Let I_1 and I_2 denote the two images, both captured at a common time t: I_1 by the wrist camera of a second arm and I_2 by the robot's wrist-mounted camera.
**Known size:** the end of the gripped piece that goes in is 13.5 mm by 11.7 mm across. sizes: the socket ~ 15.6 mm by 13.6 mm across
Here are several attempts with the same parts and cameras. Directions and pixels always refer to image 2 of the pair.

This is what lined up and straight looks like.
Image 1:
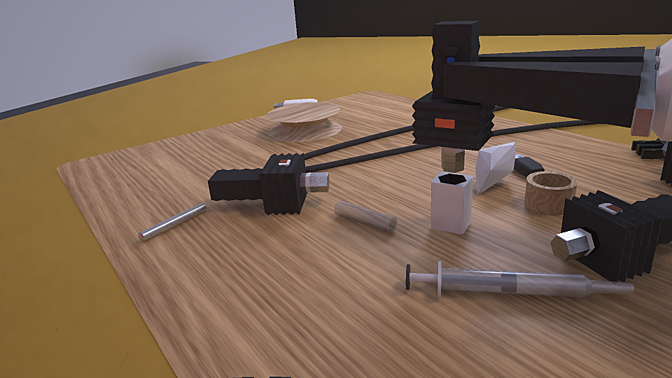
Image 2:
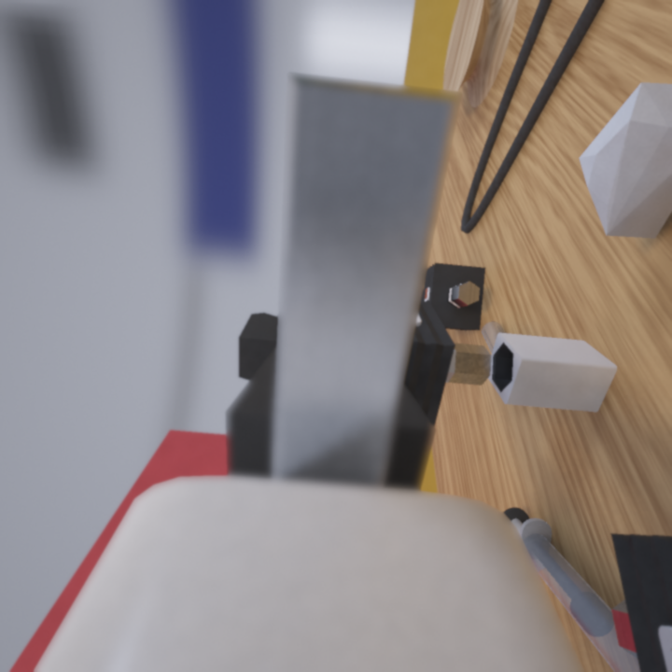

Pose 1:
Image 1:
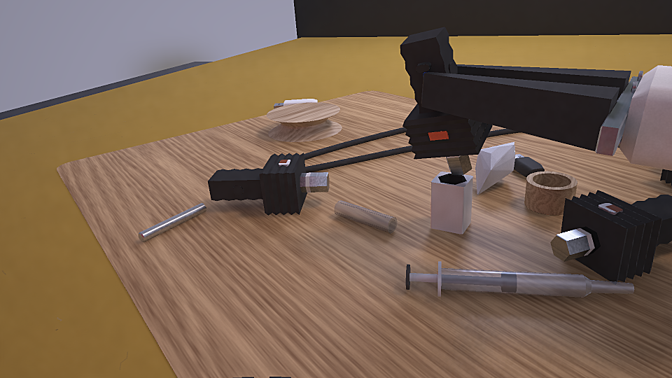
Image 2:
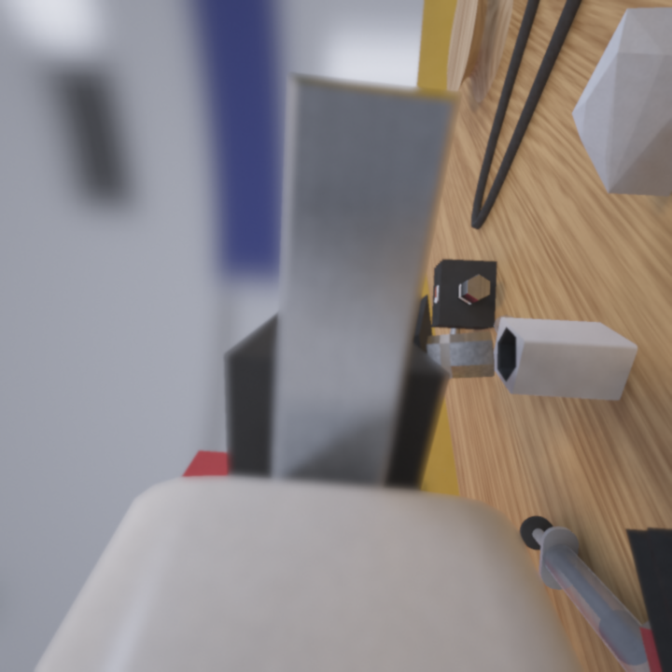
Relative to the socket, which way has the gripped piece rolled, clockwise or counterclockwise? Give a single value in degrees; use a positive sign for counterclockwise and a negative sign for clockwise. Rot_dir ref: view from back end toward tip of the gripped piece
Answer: 0

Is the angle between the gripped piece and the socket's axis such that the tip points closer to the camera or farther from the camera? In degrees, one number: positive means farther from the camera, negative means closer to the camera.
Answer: -16
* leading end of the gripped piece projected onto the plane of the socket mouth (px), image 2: (512, 354)

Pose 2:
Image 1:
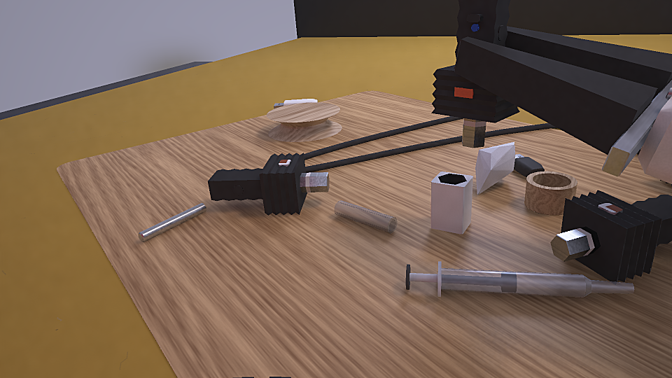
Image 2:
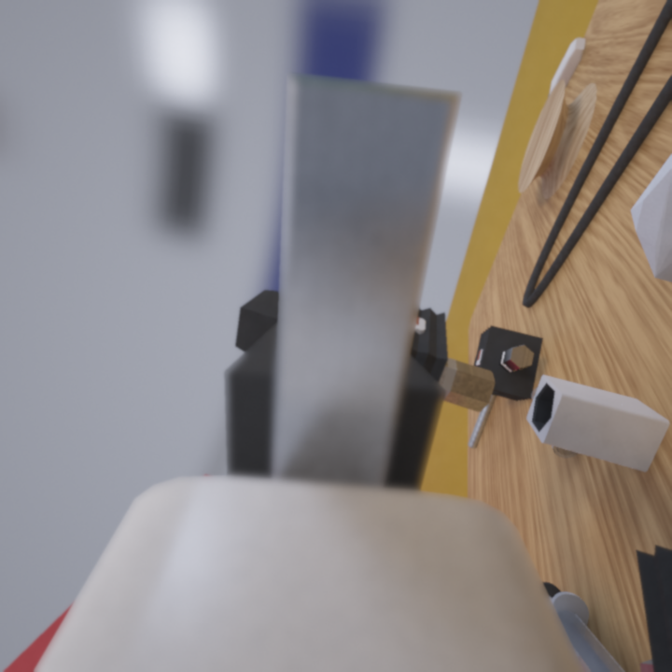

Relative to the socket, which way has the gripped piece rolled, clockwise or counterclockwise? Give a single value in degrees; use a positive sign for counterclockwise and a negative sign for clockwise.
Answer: -11

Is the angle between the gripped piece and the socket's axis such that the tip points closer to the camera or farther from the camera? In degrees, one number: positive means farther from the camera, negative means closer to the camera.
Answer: +2
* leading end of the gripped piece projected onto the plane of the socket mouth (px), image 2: (556, 411)

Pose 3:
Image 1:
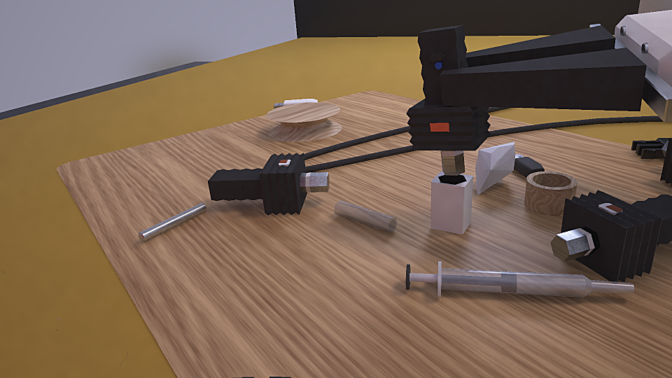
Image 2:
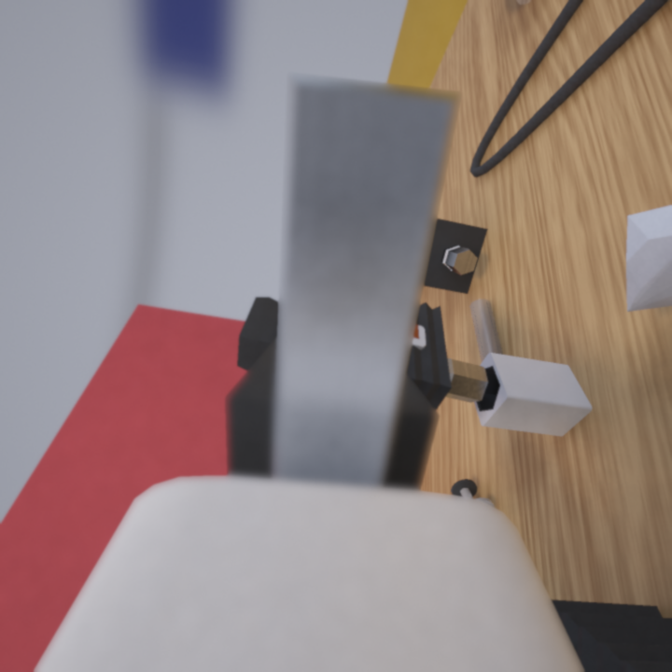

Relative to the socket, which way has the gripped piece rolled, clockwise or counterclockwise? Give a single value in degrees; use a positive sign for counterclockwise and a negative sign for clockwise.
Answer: 0

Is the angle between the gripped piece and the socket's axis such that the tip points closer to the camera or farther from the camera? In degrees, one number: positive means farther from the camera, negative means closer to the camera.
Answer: -4
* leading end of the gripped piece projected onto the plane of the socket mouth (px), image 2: (488, 386)
